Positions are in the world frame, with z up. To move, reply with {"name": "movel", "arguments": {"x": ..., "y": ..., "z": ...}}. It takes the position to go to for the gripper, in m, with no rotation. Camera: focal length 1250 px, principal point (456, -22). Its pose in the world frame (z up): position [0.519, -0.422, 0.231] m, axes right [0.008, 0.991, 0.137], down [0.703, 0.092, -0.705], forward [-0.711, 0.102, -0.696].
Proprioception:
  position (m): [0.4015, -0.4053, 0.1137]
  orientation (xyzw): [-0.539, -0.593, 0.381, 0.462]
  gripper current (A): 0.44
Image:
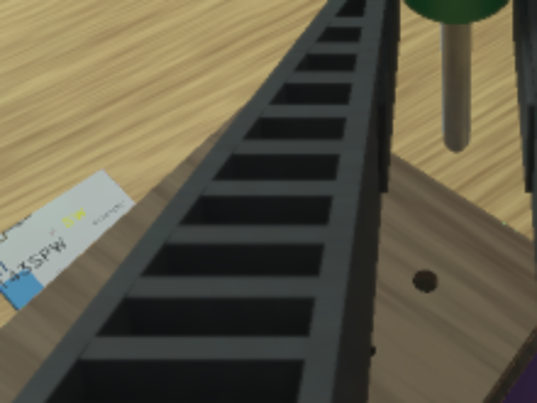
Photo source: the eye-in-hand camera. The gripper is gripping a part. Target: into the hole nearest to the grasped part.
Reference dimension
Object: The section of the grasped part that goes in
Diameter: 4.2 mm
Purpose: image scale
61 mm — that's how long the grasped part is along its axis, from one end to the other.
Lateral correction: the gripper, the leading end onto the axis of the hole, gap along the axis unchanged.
{"name": "movel", "arguments": {"x": 0.3985, "y": -0.4049, "z": 0.1137}}
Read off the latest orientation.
[-0.539, -0.593, 0.381, 0.462]
